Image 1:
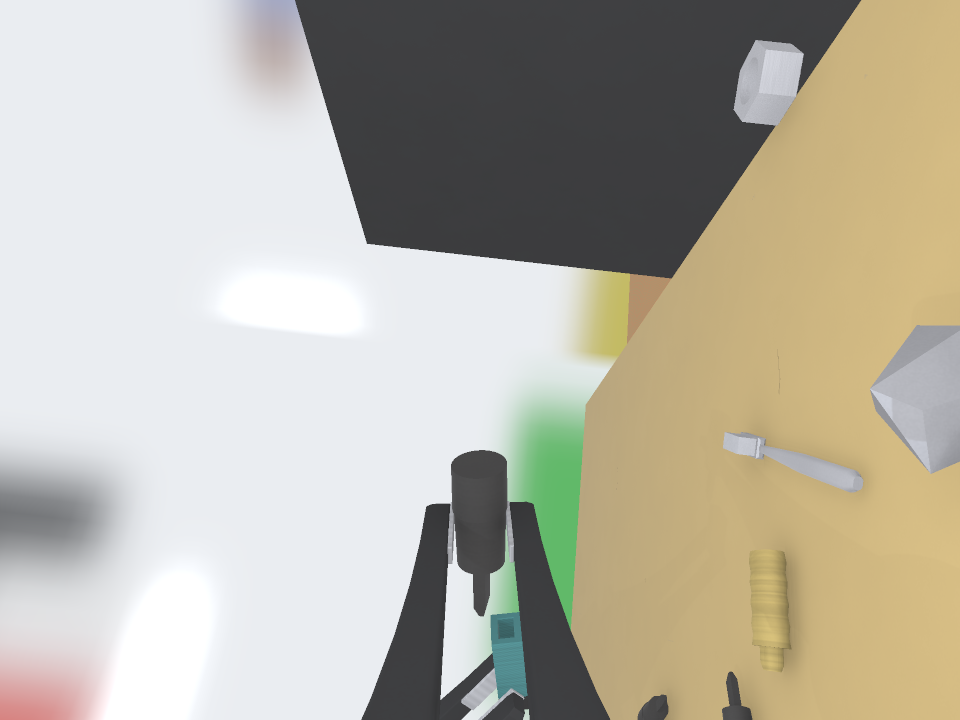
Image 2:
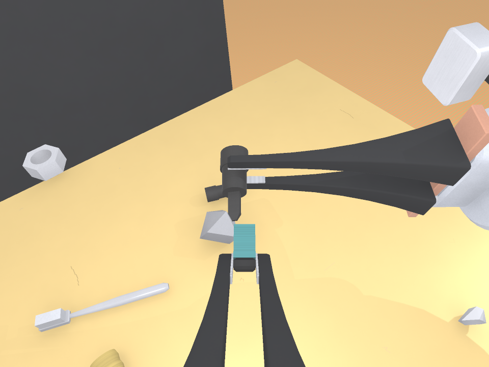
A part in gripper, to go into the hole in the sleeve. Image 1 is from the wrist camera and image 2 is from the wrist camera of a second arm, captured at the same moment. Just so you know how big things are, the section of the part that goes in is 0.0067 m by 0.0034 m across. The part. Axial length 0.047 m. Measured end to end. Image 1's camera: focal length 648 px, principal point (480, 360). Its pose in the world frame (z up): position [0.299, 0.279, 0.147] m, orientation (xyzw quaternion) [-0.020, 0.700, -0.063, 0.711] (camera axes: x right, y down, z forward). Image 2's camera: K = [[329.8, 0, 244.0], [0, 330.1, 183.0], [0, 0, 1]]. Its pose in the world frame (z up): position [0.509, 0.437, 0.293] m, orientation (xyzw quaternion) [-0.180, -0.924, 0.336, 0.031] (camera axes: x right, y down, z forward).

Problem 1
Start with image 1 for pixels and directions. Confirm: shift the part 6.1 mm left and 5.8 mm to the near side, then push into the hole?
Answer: No. That move goes the wrong way. Swing the part's rear end 5° left, pivoting on its tip. Turn it 12° counterclockwise, as seen from its rear end. Shift the part 6.1 mm right and 5.8 mm to the near side. Then slide it straight in.

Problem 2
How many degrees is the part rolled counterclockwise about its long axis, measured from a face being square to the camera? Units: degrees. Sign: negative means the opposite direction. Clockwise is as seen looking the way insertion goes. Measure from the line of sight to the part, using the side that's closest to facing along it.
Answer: -12

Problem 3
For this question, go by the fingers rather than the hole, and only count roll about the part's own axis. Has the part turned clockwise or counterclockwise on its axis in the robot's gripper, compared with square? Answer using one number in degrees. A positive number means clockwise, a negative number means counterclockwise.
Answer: 12

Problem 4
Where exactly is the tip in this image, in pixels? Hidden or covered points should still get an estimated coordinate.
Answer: (482, 613)

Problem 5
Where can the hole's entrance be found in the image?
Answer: (505, 627)

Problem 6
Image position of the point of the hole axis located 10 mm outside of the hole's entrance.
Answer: (502, 597)

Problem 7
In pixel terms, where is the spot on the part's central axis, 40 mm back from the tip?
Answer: (479, 486)

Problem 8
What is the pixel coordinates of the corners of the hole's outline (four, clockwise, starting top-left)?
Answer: (497, 619), (512, 617), (514, 636), (498, 638)

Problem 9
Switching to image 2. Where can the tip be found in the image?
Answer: (234, 220)

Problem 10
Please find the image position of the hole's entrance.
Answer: (244, 226)

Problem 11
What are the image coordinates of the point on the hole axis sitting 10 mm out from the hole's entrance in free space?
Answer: (244, 210)

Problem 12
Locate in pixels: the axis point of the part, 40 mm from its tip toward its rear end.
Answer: (234, 161)

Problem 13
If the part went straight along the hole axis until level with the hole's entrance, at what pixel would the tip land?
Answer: (234, 222)

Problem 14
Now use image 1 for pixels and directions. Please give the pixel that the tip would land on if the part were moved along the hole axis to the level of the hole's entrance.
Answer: (482, 616)

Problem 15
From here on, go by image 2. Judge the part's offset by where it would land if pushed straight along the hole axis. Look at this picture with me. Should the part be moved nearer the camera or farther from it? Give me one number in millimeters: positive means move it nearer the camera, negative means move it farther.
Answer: -6.3 mm

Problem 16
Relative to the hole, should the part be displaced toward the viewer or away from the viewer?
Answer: Away from the viewer

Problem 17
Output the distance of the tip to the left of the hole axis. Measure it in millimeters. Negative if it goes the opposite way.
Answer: 5.6

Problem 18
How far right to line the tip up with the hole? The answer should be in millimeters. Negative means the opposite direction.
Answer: 5.6
